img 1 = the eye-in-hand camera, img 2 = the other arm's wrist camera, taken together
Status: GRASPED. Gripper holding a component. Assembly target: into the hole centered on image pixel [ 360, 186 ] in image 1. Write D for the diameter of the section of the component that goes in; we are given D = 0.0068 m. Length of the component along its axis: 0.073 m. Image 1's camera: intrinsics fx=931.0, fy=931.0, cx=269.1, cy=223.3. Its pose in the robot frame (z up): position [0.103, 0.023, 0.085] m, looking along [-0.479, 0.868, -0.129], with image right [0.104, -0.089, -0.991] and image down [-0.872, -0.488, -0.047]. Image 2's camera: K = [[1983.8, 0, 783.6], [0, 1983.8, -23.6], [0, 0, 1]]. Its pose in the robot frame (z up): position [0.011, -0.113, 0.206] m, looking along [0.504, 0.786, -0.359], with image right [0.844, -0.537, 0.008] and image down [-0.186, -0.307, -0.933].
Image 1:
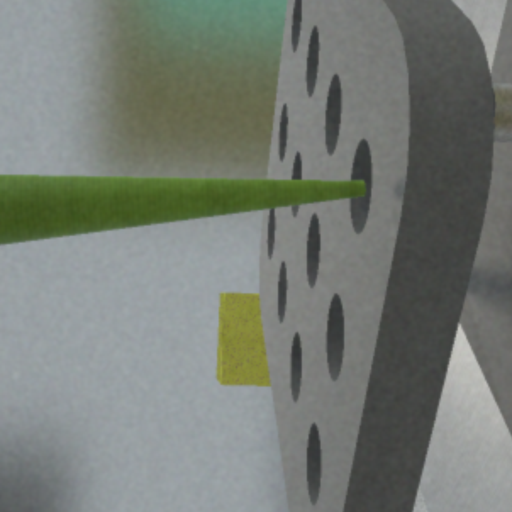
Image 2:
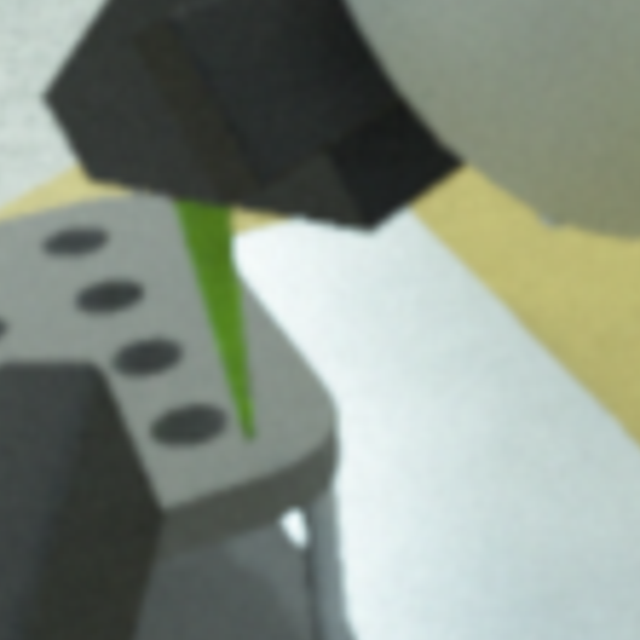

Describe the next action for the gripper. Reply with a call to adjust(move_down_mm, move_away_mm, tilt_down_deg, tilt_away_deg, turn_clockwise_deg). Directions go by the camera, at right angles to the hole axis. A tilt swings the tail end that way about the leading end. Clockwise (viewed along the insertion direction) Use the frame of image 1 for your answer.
adjust(-0.2, 10.9, -6, 1, 0)
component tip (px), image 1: (363, 188)
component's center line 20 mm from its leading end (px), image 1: (136, 201)
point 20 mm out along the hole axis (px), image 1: (160, 175)
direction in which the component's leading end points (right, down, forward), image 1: [0.99, -0.06, 0.14]
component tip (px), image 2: (250, 437)
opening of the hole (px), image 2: (189, 425)
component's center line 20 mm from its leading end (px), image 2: (223, 304)
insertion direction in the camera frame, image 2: [-0.01, 0.93, 0.36]
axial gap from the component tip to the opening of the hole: 2.2 mm
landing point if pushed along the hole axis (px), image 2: (251, 452)
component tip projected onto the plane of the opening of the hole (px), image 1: (387, 189)
